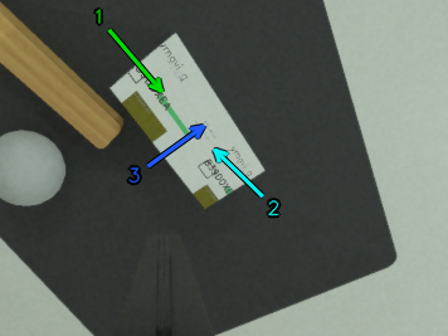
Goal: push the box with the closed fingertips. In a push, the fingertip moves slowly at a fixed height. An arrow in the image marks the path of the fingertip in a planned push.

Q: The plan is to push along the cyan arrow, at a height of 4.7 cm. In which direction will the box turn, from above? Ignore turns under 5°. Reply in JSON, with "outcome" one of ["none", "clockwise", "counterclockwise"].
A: {"outcome": "none"}
